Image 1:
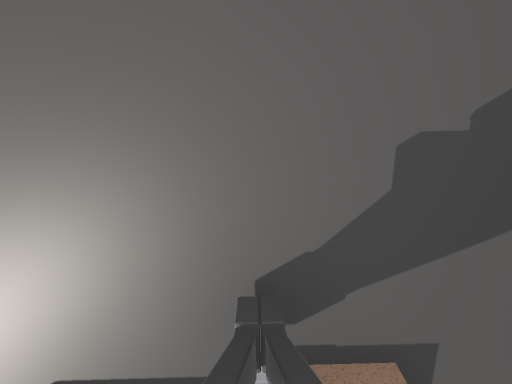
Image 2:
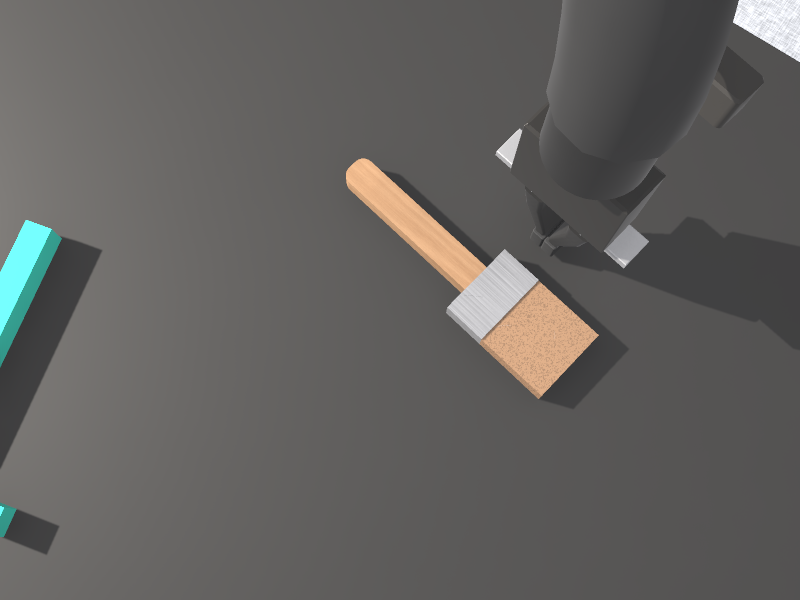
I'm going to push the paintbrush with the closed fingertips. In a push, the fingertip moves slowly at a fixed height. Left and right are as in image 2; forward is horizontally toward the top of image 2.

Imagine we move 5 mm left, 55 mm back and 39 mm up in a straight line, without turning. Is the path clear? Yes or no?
Yes
